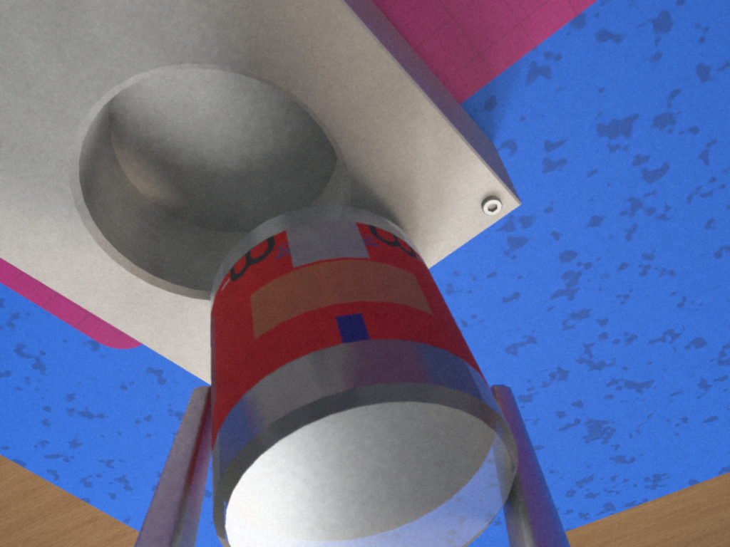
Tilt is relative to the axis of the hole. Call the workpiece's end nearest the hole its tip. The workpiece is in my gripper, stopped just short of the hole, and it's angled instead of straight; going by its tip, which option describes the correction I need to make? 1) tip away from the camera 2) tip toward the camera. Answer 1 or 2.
2
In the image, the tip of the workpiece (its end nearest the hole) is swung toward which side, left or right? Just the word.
left
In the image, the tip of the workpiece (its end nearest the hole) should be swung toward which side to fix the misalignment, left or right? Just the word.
right
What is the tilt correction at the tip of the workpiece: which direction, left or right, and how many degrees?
Right, 7°
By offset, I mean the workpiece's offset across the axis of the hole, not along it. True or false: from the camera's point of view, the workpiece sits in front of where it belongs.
False
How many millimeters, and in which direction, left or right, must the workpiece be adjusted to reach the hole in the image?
27.0 mm, left
